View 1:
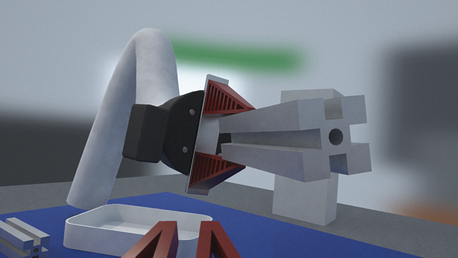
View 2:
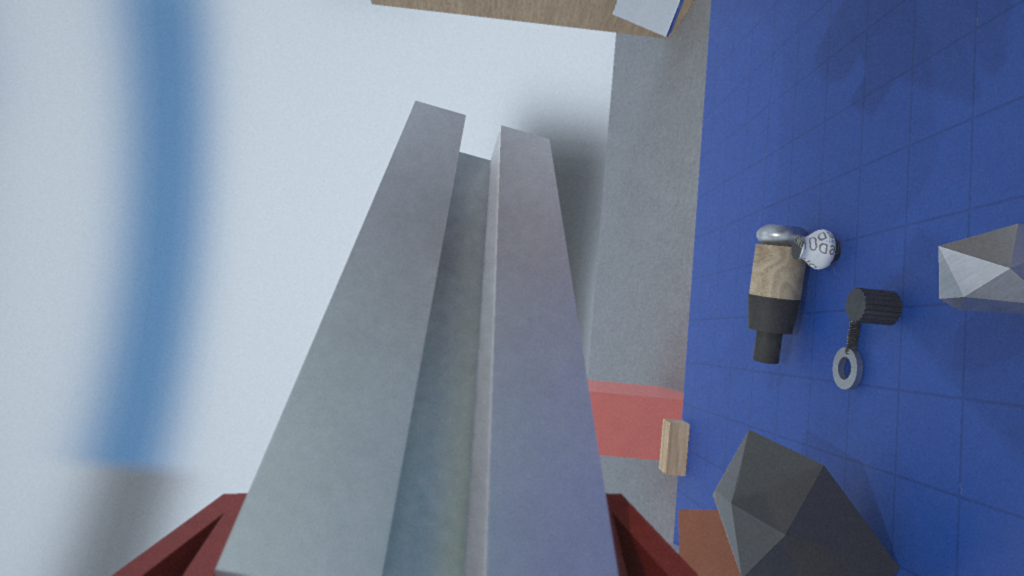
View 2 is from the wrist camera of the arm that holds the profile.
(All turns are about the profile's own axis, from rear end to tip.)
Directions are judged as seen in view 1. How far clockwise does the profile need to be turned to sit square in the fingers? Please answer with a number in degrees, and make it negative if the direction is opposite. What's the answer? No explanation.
+16.4

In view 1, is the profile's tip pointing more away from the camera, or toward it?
Toward
